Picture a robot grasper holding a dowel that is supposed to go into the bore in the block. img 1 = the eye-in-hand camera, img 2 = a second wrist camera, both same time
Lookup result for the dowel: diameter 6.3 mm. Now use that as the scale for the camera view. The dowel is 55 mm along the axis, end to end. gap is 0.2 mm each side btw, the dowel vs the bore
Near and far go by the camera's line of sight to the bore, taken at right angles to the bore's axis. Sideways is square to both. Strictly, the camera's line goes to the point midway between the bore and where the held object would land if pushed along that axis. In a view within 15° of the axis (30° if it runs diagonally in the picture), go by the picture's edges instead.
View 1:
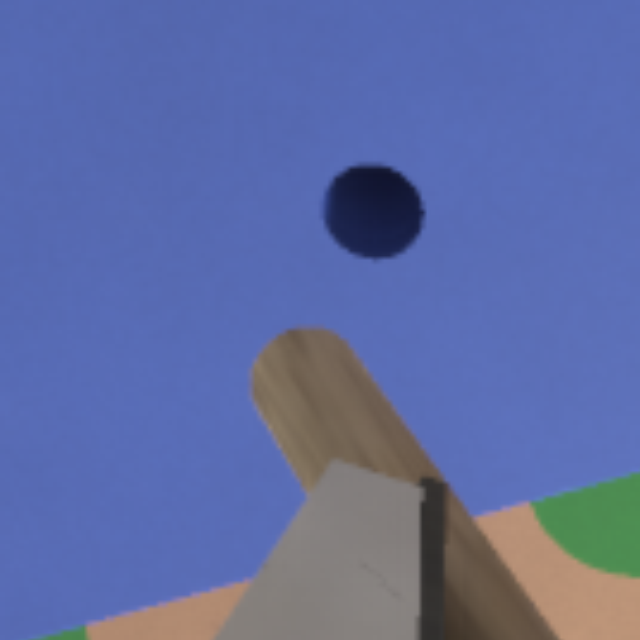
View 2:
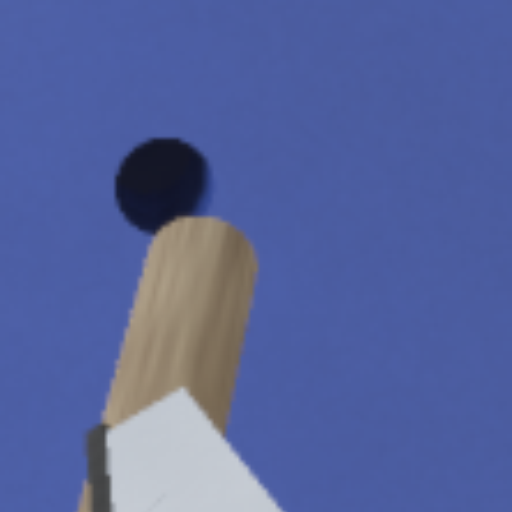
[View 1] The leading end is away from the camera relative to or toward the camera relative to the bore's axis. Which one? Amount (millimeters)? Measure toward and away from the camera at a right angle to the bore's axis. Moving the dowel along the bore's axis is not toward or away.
1.0 mm toward
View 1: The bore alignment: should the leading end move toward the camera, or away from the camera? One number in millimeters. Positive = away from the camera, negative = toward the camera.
1.0
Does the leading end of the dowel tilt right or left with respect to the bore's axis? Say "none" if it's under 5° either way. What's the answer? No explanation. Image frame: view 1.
Left
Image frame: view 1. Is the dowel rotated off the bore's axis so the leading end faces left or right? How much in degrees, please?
19.9° left
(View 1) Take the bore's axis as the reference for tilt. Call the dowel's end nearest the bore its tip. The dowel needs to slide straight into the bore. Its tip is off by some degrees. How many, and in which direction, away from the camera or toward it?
13.3 degrees, away from the camera.
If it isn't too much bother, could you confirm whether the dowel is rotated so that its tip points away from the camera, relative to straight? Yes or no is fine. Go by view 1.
Yes
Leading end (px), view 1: [305, 379]
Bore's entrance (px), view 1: [373, 211]
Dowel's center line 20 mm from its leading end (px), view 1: [397, 522]
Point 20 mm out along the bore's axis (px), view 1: [320, 341]
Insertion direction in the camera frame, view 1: [0.13, -0.43, 0.89]
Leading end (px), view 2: [202, 263]
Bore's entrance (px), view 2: [164, 186]
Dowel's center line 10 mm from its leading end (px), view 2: [180, 357]
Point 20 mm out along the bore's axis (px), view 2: [184, 231]
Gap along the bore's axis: 27.0 mm
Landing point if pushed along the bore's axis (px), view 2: [171, 199]
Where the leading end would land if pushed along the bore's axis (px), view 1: [378, 199]
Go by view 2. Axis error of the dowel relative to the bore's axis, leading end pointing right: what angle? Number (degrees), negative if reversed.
10.5
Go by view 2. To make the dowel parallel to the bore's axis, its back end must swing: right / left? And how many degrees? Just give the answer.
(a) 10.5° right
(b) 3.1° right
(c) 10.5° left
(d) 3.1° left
a
